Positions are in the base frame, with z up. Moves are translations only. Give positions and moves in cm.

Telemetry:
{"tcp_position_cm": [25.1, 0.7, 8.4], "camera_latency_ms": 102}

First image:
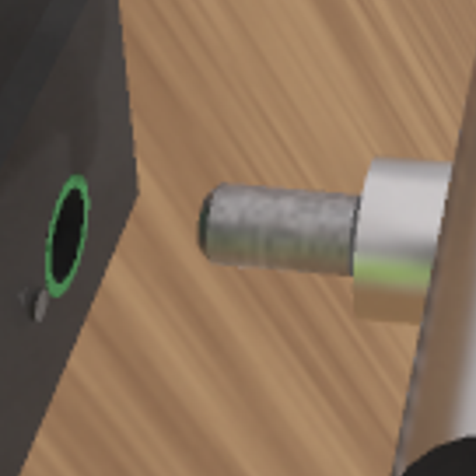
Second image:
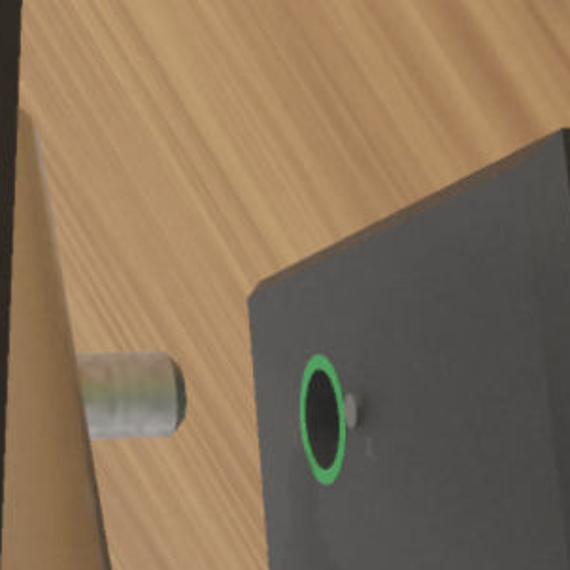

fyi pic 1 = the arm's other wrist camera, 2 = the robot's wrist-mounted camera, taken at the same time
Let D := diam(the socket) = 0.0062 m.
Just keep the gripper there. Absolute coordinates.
[25.1, 0.7, 8.4]

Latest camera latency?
102 ms
